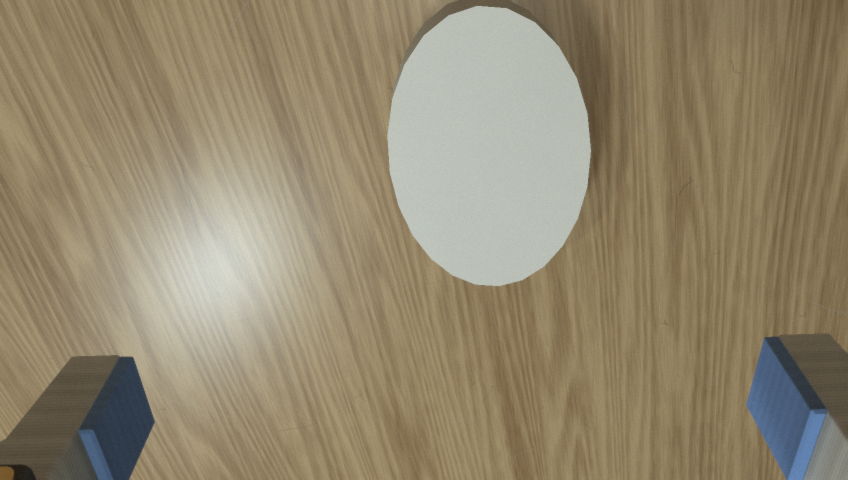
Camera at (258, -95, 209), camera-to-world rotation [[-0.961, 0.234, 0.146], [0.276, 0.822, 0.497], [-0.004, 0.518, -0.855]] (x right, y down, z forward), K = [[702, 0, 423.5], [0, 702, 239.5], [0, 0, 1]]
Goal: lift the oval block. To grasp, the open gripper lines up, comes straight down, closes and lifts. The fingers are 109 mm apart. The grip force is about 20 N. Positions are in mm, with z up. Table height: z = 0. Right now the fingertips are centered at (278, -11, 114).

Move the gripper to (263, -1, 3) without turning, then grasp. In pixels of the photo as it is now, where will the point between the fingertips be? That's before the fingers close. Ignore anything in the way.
(492, 150)

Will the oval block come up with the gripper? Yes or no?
Yes

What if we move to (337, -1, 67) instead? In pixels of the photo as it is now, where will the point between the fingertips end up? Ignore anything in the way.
(231, 327)

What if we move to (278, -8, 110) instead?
(449, 374)

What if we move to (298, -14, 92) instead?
(348, 313)

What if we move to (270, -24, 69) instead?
(464, 190)

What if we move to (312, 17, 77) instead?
(342, 385)

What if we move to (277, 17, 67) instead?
(473, 329)
